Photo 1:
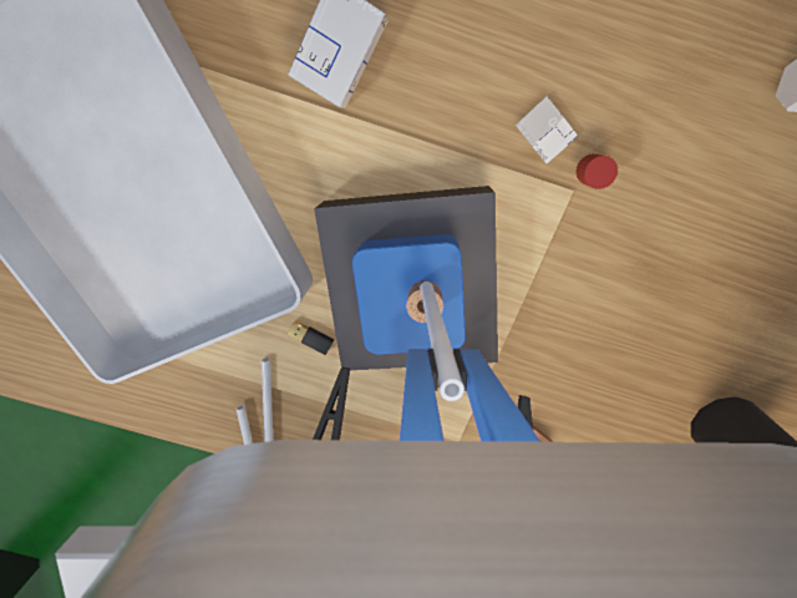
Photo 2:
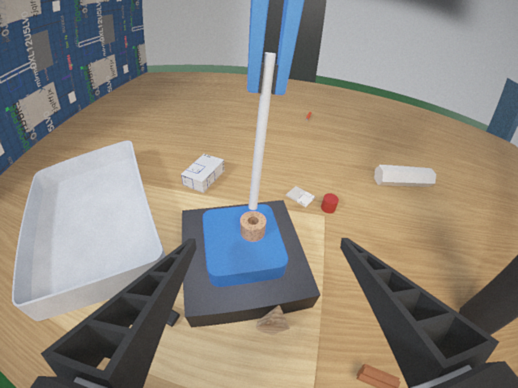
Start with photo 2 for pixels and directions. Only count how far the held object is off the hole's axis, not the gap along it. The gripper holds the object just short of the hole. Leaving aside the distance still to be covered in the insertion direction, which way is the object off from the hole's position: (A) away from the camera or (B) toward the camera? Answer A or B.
A

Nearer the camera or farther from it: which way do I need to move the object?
Nearer the camera.

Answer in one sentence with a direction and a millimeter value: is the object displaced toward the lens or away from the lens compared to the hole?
It is displaced 12.8 mm away from the lens.

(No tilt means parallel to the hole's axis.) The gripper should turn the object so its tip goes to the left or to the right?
So the tip goes to the right.

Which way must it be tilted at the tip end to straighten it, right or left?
right

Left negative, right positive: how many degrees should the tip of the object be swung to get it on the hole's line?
2°

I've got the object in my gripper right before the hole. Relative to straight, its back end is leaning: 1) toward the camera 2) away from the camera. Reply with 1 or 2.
2

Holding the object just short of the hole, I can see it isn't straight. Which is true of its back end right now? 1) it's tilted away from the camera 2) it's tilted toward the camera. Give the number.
1

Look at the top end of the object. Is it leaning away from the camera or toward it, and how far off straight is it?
Away from the camera, 7 degrees
